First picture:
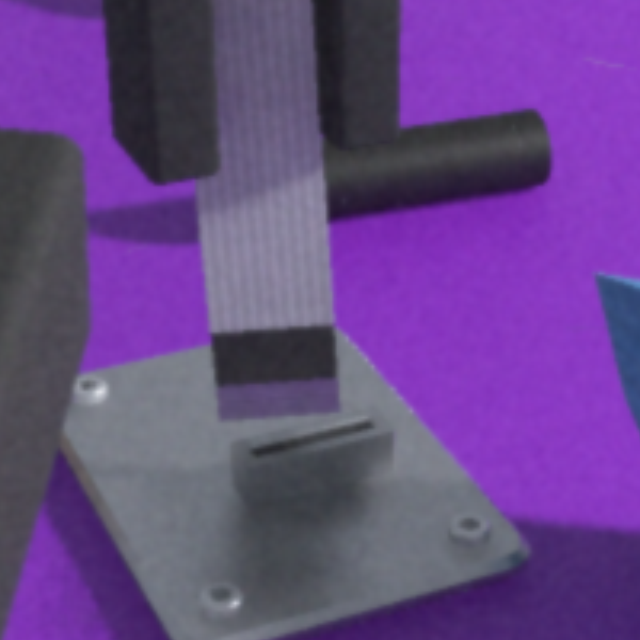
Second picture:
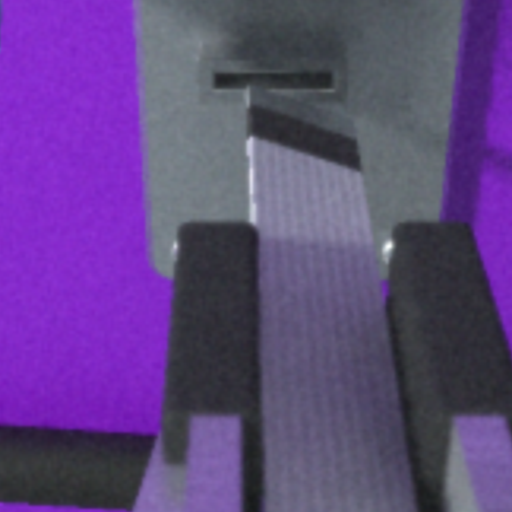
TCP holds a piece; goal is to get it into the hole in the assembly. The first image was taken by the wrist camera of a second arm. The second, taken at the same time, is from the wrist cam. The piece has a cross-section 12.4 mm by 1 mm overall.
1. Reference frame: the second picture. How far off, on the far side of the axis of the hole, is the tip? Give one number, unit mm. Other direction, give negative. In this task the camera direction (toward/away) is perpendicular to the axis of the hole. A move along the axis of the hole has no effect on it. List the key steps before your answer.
The second picture: tip at [299, 105], hole at [273, 81]
The first picture: tip at [280, 414], hole at [313, 436]
Let g be the gap along the axis, d the offset away from the second picture's camera, and s the offset to the right in the second picture
s ≈ 2.7 mm
In the second picture it looks 2.7 mm out along the axis: 0.42 g + 0.91 d - 0.02 s = 2.7
In the first picture it looks 2.3 mm out along the axis: 0.84 g + 0.49 d - 0.26 s = 2.3
Solving: g = 2.5 mm, d = 1.9 mm
Answer: +1.9
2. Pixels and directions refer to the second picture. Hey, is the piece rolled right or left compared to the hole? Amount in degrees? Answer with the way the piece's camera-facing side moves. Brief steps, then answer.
Across its tip, its midline runs from [247, 87] to [351, 123]
Matched to the hole, that would run from [243, 106] to [356, 105]
So it's rolled about 22° right
Answer: right, 22 degrees
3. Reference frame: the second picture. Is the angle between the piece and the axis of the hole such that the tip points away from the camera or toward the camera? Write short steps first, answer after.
If it were straight, the piece would be seen about 26° from end-on
It's seen about 32° from end-on
Its rear end leans 32 - 26 = 6° away from the camera, so its tip points toward the camera
Answer: toward
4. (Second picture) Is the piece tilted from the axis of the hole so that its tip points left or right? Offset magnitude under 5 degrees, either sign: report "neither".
neither
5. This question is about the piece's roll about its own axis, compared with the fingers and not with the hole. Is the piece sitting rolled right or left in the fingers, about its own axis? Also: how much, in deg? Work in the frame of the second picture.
right, 22 degrees
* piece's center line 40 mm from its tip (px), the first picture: [247, 38]
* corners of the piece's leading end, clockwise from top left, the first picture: [219, 416], [340, 408], [340, 412], [219, 421]
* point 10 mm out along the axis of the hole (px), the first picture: [311, 352]
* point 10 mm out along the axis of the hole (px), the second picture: [275, 123]
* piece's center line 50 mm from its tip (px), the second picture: [339, 458]
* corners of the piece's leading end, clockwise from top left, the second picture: [249, 83], [353, 119], [349, 127], [245, 91]
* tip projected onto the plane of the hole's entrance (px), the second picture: [298, 96]
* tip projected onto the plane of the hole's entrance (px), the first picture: [280, 434]
